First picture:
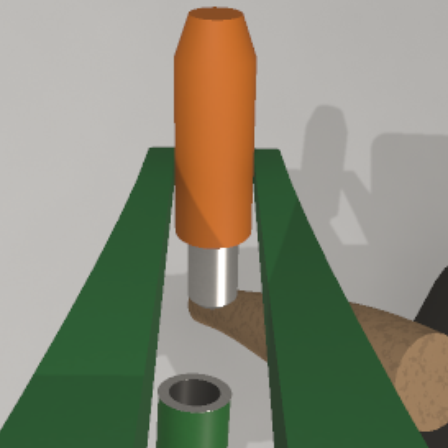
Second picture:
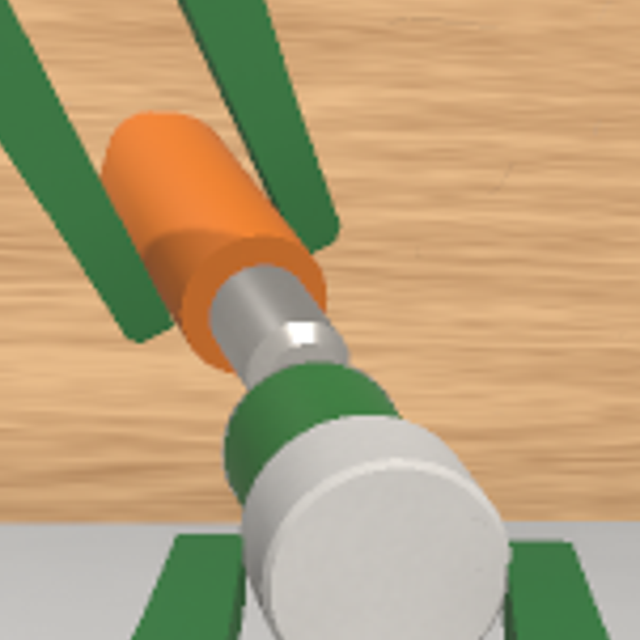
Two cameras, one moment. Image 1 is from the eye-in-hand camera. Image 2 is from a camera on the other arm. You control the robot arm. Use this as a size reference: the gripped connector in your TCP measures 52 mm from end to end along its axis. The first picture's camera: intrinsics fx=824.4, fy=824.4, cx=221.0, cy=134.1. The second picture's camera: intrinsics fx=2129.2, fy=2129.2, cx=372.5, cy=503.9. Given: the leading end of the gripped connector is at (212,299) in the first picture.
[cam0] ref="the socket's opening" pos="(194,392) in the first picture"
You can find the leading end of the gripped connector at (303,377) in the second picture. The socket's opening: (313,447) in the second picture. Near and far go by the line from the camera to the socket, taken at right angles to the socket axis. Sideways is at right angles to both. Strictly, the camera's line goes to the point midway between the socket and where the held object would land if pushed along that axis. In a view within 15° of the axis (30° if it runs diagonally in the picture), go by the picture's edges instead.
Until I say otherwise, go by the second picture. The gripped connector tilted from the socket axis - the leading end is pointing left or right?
Right

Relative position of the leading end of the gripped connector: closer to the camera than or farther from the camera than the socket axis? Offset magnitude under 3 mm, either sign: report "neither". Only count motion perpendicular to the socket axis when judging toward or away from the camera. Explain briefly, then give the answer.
The second picture: leading end at (303,377), socket at (313,447)
The first picture: leading end at (212,299), socket at (194,392)
Let g be the gap along the axis, d the offset away from the second picture's camera, and s the offset to the right in the second picture
s ≈ 2.1 mm
In the second picture it looks 5.3 mm out along the axis: 0.4 g - 0.92 d + 0.02 s = 5.3
In the first picture it looks 16.0 mm out along the axis: 0.87 g + 0.5 d - 0.03 s = 16.0
Solving: g = 17.4 mm, d = 1.8 mm
So: neither

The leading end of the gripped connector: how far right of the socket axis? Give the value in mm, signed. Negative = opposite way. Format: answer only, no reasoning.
2.1

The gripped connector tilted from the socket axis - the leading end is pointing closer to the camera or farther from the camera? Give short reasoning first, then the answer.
Leading end at (303,377)
50 mm back along its center line: (153,158)
If it were straight, that would be at (207,221)
The difference has a component of 83.9 px closer to the camera
At about 9.7 px/mm, that's 83.9 / 9.7 = 8.6 mm
Its rear end leans asin(8.6 / 50) = 10° that way, so its leading end points farther from the camera
So: Farther
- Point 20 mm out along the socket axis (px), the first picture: (200,288)
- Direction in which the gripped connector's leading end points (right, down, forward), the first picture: [-0.01, 0.93, 0.38]
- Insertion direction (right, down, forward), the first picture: [-0.06, 0.98, 0.21]
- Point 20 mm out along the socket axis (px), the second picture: (263,362)
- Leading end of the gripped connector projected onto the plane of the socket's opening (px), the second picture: (350,453)
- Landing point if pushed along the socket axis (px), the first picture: (207,387)

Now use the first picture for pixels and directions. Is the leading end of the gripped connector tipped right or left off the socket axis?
Right

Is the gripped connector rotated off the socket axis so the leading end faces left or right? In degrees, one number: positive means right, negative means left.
2
